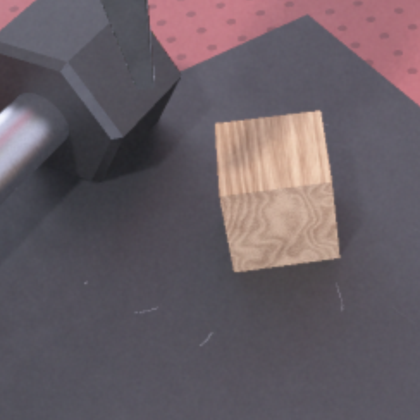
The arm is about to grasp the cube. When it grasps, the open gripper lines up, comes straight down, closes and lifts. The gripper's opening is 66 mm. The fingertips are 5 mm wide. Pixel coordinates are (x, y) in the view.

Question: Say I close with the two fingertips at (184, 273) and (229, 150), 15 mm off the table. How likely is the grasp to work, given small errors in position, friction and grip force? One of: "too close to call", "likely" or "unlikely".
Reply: unlikely
